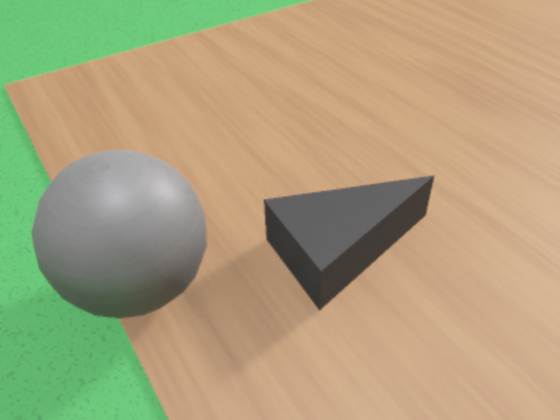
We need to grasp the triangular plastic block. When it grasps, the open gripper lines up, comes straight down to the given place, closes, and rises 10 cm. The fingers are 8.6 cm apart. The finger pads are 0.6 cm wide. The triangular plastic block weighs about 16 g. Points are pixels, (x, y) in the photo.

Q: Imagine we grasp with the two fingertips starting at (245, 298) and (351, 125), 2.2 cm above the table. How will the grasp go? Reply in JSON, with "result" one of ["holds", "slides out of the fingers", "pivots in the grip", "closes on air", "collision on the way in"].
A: {"result": "closes on air"}
